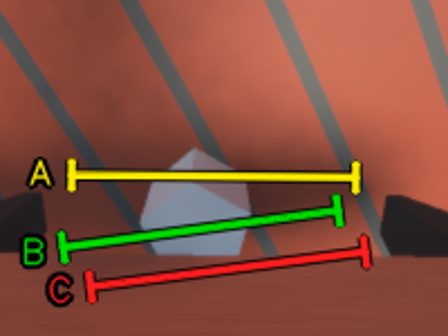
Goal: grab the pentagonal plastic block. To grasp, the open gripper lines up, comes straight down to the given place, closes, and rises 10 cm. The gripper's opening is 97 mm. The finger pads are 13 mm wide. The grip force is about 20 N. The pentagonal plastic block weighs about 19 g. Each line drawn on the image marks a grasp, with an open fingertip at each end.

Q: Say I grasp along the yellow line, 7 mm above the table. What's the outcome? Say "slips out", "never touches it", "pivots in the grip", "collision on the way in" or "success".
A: success
